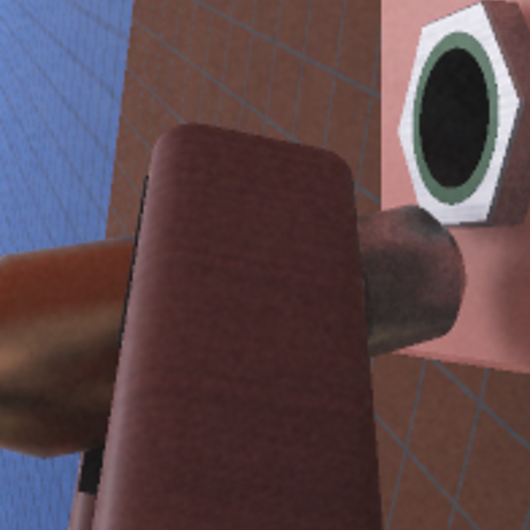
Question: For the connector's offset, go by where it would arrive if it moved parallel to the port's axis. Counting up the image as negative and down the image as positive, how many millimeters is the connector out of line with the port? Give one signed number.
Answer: +15 mm
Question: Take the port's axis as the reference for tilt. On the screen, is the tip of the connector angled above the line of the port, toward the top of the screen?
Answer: Yes
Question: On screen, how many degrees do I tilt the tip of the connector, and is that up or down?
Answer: 11.5°, down
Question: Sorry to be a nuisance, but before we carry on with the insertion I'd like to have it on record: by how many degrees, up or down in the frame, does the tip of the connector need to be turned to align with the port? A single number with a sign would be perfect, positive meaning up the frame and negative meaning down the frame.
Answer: -11.5°
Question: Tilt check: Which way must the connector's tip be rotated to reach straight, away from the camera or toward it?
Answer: The tip must be rotated 4.5° toward the camera.
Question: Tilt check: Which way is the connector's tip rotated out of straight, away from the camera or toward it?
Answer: The tip is rotated 4.5° away from the camera.
